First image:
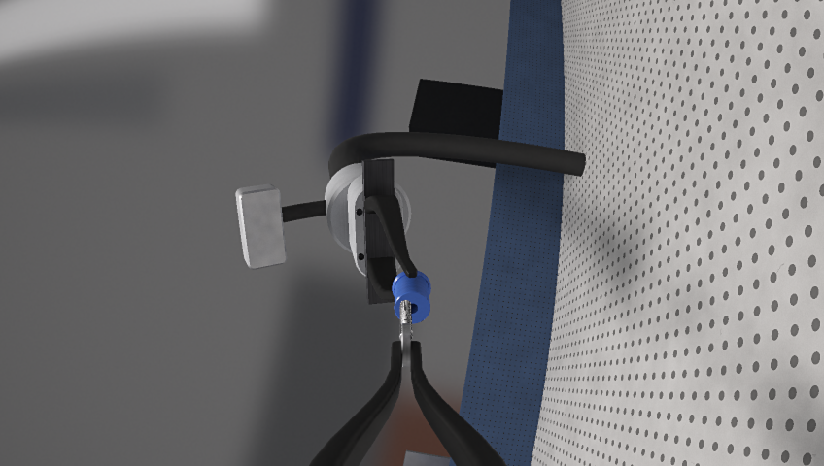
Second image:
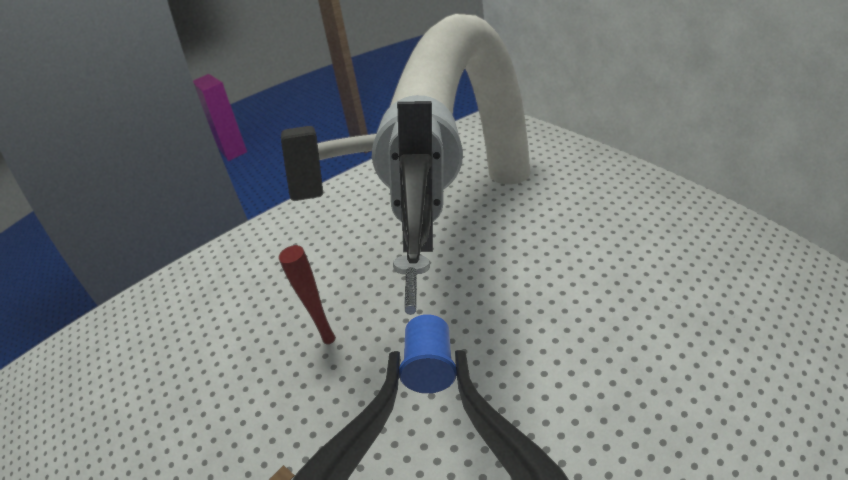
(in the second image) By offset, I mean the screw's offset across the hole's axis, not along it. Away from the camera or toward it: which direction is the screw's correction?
Away from the camera.
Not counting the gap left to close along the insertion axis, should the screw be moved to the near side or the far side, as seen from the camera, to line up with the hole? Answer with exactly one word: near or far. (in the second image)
far
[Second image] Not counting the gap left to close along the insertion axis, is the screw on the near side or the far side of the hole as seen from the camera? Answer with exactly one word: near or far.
near
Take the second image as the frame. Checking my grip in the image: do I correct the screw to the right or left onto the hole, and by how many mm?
Right, 6.6 mm
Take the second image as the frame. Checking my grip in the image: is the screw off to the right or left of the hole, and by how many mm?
Left, 6.6 mm
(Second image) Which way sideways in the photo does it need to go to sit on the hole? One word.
right
